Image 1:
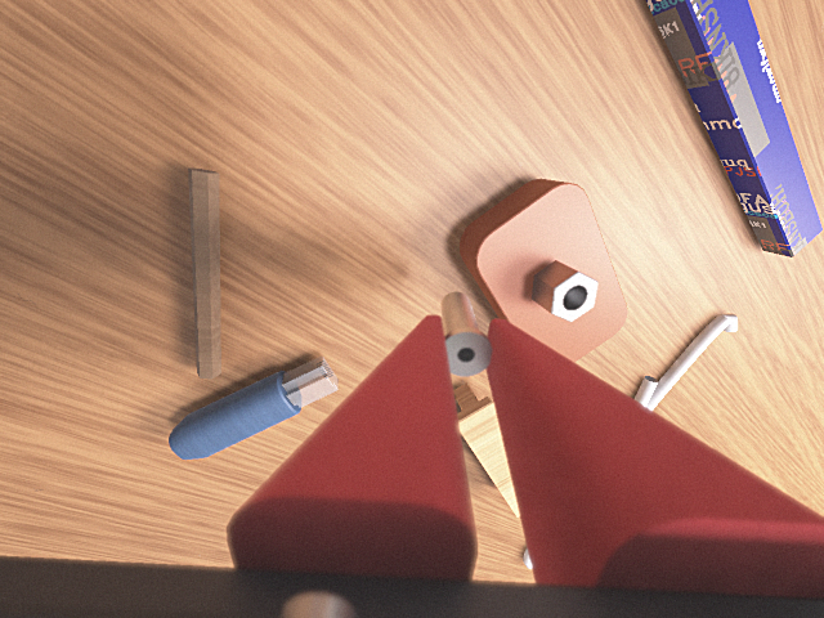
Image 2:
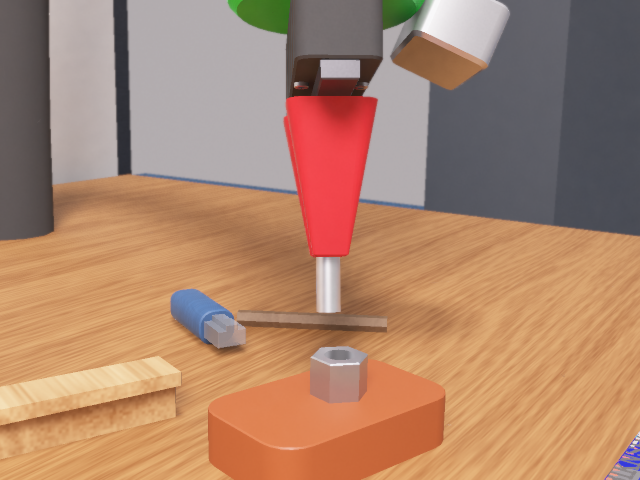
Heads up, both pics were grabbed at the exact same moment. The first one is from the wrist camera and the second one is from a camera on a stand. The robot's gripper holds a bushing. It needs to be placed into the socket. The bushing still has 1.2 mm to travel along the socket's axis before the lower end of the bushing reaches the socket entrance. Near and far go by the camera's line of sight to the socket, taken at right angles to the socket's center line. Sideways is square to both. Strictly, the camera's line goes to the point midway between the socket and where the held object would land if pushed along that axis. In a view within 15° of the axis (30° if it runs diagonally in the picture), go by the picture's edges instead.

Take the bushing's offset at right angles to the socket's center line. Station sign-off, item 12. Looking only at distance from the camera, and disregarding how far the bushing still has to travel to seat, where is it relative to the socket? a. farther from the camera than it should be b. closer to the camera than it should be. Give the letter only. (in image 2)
a
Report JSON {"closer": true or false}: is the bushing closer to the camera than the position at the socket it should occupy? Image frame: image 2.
{"closer": false}
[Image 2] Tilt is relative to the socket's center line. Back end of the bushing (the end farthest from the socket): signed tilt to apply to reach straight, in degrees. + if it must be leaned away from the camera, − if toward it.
-14°
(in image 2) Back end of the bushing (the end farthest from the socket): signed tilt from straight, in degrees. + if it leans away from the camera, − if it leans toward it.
14°
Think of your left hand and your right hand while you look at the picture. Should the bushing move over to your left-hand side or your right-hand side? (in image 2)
It should move over to the right-hand side.
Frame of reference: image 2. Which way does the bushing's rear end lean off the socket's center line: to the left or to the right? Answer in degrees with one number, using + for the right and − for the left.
-2
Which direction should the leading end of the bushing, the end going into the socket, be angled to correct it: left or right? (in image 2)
left
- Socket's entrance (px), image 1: (575, 298)
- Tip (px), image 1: (455, 305)
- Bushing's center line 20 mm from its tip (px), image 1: (463, 342)
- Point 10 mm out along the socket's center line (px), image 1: (597, 312)
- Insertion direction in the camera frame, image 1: [-0.23, -0.40, 0.89]
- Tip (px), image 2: (328, 311)
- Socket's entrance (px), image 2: (339, 354)
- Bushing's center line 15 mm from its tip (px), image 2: (328, 267)
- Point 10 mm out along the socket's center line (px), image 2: (340, 322)
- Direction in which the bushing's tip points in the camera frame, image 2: [0.01, 1.00, -0.04]
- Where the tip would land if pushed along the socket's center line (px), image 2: (328, 315)
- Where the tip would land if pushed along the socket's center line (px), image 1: (454, 303)
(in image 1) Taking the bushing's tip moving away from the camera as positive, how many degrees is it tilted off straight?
11°
